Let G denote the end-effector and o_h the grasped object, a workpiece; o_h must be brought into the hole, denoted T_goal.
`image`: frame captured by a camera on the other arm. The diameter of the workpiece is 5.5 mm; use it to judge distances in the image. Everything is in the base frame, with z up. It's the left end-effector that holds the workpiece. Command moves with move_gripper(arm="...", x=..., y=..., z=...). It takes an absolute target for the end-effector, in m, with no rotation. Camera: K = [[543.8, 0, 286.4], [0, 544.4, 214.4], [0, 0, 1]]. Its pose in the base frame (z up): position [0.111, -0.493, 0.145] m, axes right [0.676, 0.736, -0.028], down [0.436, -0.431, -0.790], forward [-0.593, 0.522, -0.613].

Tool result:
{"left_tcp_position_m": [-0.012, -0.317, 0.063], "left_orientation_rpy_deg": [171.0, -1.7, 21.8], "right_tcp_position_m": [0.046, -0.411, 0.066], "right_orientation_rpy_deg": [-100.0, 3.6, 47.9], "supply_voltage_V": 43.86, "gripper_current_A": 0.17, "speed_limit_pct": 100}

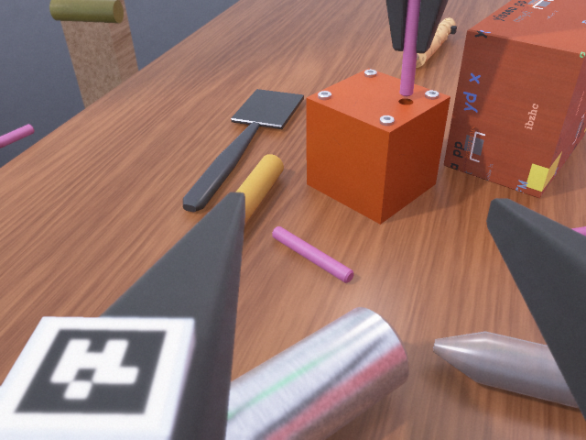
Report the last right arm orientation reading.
[-100.0, 3.6, 47.9]
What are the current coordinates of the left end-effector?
[-0.012, -0.317, 0.063]
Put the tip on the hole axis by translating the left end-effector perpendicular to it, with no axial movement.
move_gripper(arm="left", x=-0.010, y=-0.320, z=0.063)
